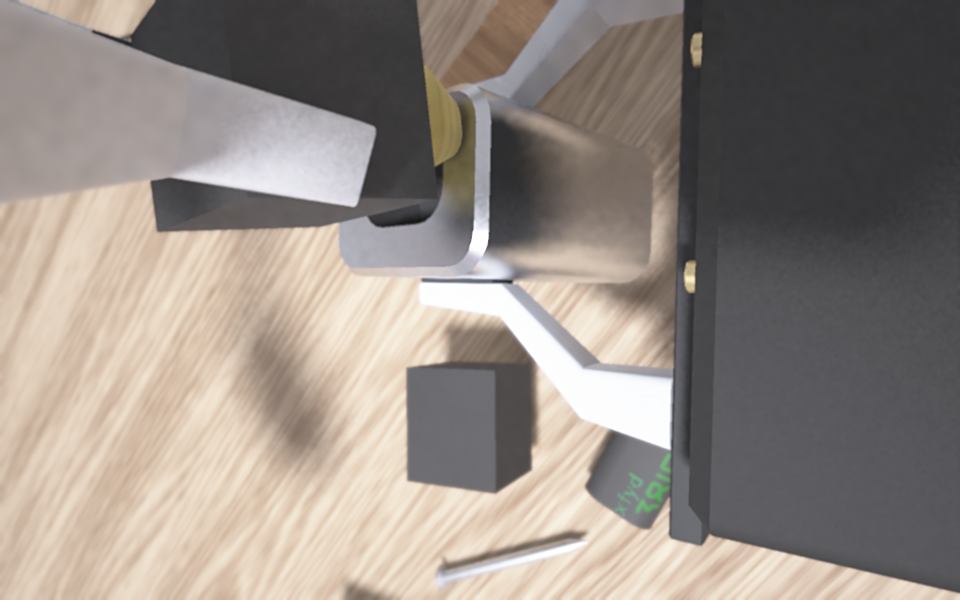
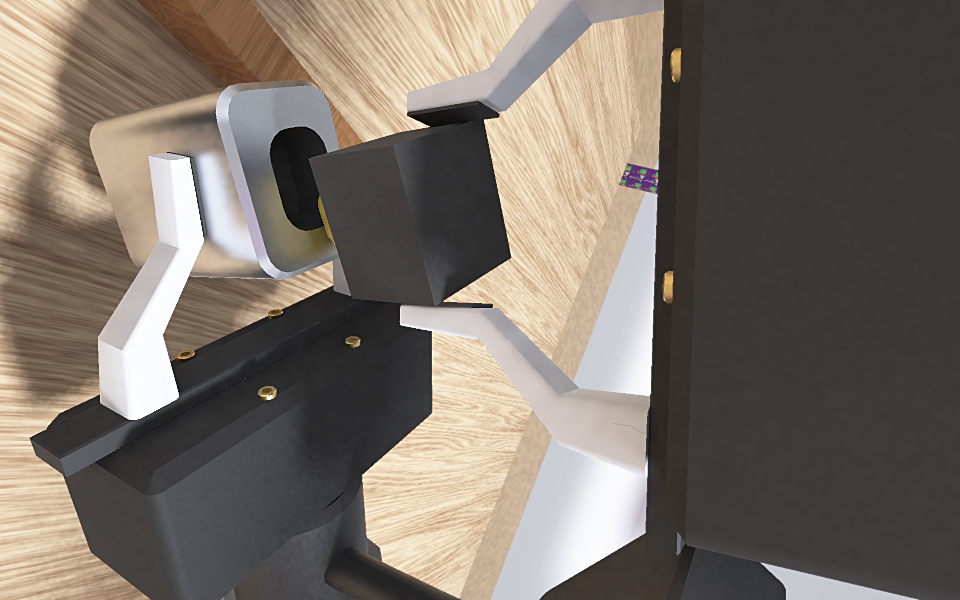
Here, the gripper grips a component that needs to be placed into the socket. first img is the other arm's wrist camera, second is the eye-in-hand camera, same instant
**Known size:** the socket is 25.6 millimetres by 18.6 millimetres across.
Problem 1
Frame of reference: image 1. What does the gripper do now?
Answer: Swing the component's rear end 7° toward the top of the picture, pivoting on its leading end. Twist it 3° clockwise, as seen from its rear end. Move the component 9.8 mm toward the bottom of the picture and 8.6 mm further from the camera. Then slide it straight in.
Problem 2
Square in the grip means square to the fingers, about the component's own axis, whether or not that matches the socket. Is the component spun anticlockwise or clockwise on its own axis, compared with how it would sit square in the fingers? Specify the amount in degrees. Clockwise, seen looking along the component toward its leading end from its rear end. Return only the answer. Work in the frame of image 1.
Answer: Anticlockwise, 25°
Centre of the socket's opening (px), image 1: (400, 179)
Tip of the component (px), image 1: (434, 132)
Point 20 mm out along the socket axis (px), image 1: (307, 161)
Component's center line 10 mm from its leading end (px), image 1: (389, 127)
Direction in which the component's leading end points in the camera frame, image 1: [0.71, -0.12, 0.69]
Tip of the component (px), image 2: (338, 214)
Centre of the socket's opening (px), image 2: (306, 179)
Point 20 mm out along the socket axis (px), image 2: (364, 172)
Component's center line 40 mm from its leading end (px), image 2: (448, 209)
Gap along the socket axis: 0.9 mm
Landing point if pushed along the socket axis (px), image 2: (335, 214)
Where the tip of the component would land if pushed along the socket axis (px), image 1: (437, 133)
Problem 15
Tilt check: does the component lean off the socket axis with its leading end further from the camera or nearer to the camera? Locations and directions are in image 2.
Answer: Further
